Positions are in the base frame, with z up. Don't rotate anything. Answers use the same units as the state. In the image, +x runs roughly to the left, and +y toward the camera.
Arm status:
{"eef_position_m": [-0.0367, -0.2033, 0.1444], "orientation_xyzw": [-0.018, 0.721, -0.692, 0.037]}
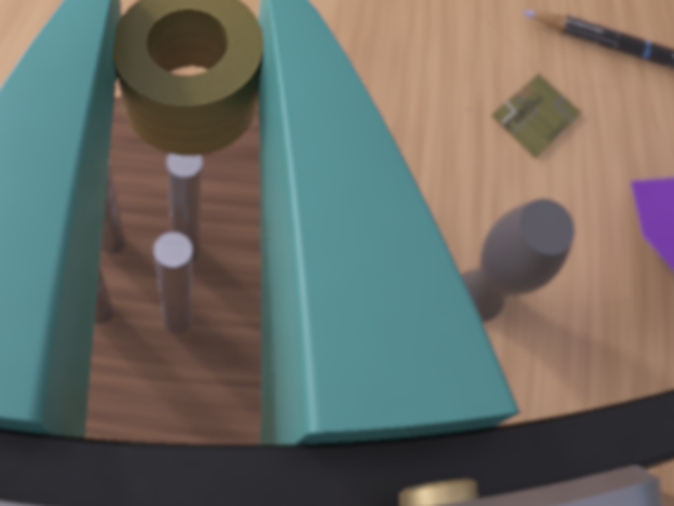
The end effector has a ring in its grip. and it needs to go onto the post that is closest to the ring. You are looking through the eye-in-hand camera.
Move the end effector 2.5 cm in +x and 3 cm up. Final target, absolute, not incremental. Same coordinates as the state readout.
[-0.0117, -0.2033, 0.1744]
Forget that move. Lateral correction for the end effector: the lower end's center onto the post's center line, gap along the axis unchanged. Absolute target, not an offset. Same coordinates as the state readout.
[-0.0322, -0.2086, 0.1444]
